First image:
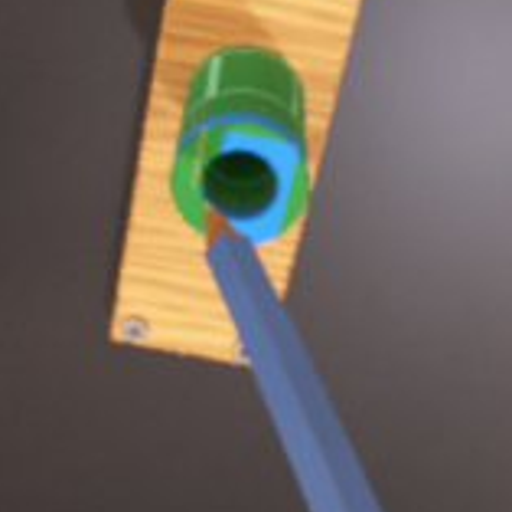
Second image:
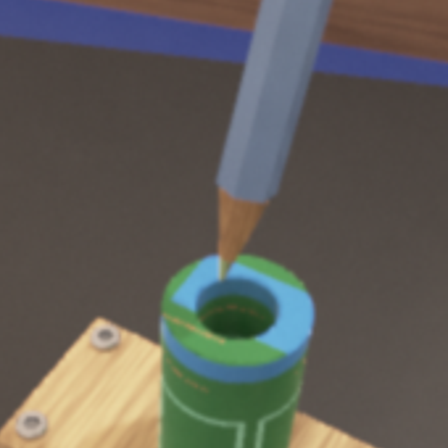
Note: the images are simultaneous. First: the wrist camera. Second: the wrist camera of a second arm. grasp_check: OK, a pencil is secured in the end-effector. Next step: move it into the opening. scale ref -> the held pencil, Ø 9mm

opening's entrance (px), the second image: (237, 306)
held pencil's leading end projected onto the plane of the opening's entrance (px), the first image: (209, 177)
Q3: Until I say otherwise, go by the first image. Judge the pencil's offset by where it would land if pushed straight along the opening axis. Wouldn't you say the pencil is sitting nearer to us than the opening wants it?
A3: Yes
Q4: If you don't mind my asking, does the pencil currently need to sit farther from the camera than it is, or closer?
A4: farther
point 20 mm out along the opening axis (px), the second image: (246, 217)
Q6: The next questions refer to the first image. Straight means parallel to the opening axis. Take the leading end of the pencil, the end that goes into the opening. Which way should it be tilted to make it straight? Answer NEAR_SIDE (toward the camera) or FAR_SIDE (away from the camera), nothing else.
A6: FAR_SIDE
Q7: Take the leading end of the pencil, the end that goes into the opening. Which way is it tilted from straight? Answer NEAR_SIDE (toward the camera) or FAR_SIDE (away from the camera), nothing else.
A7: NEAR_SIDE
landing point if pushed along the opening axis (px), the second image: (217, 326)
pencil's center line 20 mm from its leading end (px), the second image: (253, 163)
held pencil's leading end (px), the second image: (221, 279)
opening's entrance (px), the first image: (239, 186)
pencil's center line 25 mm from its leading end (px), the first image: (244, 286)
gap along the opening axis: 11.1 mm
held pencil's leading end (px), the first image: (205, 204)
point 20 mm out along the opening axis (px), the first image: (235, 237)
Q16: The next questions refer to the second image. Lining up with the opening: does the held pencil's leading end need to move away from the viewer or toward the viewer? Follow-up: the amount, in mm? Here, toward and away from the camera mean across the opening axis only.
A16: 4.8 mm away
